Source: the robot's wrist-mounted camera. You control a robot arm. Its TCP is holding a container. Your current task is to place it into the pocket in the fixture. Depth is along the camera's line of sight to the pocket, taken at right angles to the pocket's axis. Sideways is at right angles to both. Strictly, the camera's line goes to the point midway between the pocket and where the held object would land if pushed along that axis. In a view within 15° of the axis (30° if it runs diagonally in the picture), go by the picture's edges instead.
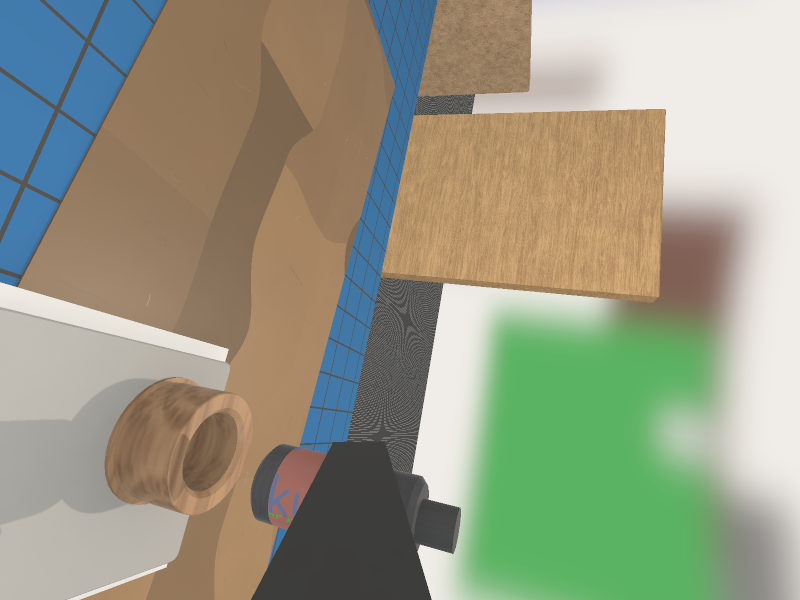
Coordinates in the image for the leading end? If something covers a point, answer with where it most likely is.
(269,480)
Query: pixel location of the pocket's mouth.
(216,451)
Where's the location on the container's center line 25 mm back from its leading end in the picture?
(332,497)
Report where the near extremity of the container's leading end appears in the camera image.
(254,476)
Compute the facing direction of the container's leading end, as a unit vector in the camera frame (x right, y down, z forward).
[-0.95, -0.10, 0.30]
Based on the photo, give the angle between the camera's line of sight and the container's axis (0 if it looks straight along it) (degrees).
61°
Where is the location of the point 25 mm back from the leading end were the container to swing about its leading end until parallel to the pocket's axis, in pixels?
(332,497)
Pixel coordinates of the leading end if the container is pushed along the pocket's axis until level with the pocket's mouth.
(208,463)
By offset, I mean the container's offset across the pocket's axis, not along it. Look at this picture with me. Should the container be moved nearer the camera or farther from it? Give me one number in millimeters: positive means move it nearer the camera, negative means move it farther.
-2.1 mm
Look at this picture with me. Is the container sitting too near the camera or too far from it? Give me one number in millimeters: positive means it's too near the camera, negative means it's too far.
+2.1 mm
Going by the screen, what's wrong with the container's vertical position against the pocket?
It's low
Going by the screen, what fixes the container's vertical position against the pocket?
Bring it higher
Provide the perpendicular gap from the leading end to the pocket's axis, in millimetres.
5.2 mm
